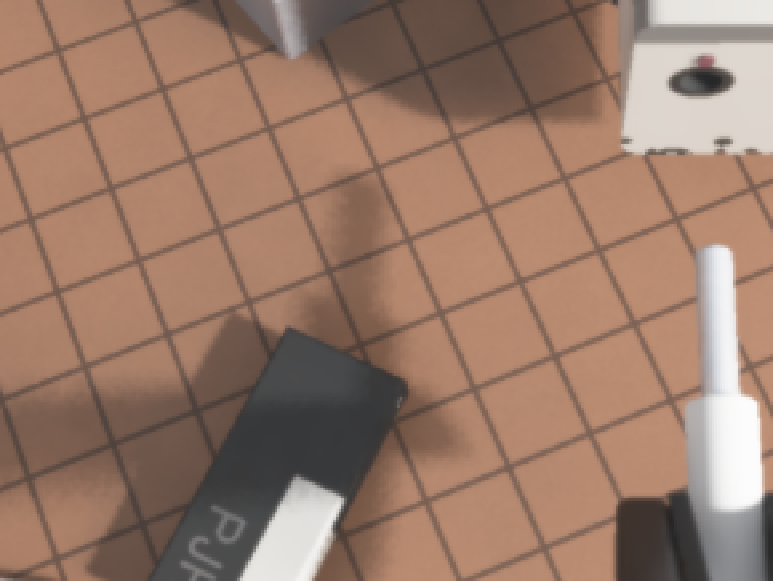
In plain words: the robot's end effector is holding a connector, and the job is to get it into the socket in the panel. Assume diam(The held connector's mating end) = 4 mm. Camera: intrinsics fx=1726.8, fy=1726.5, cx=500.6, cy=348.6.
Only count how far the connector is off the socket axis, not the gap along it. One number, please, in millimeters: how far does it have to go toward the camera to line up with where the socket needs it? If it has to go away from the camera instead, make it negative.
+4.7 mm
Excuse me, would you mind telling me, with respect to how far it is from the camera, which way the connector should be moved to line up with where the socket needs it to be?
Nearer the camera
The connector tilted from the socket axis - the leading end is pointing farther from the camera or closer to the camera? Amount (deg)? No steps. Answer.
farther, 2.3°
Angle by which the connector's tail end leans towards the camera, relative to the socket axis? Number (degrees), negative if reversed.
2.3
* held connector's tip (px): (712, 249)
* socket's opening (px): (701, 81)
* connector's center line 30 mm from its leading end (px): (726, 518)
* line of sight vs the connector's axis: 65.7°
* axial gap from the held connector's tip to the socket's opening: 17.8 mm
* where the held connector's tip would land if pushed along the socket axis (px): (706, 101)
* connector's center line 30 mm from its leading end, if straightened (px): (724, 521)
